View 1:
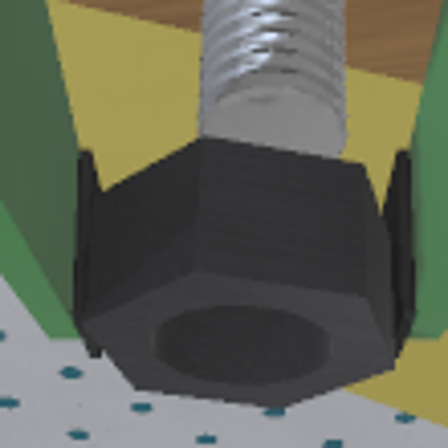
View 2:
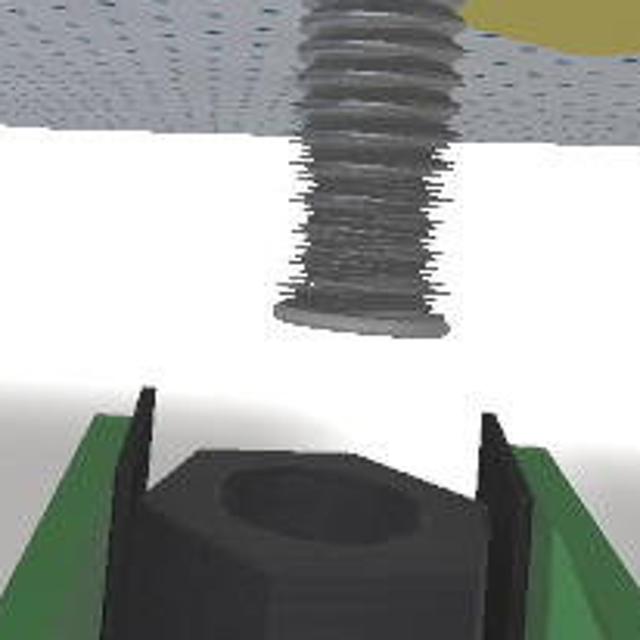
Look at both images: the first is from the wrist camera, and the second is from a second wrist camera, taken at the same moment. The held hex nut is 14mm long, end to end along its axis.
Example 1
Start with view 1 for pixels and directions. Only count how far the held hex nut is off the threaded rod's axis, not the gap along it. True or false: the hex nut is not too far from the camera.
True

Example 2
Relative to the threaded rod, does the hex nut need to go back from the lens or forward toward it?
Back from the lens, 4.1 mm.

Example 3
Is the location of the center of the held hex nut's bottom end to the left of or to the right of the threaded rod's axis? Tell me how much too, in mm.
Left, 2.4 mm

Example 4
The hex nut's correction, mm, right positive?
2.4 mm

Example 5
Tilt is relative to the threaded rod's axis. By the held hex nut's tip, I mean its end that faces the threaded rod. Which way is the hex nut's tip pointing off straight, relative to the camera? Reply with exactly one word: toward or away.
toward

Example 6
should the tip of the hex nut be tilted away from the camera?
yes
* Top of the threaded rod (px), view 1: (272, 142)
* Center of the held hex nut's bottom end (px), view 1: (246, 218)
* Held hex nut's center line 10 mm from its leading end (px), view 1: (243, 311)
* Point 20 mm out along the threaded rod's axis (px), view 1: (270, 307)
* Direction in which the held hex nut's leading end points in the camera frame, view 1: [0.03, -0.88, 0.47]
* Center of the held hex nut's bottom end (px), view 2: (320, 501)
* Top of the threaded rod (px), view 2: (359, 326)
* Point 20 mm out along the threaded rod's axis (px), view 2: (339, 594)
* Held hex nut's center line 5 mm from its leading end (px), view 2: (313, 572)
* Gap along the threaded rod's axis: 12.6 mm
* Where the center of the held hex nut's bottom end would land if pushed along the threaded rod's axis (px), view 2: (334, 329)
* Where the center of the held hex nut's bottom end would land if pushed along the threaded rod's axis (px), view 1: (248, 116)

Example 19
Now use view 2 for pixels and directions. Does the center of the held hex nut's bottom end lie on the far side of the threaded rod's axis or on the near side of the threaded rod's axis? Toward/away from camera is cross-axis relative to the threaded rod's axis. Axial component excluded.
Near side

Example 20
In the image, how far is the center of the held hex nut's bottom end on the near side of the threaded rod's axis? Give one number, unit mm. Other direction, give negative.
4.3
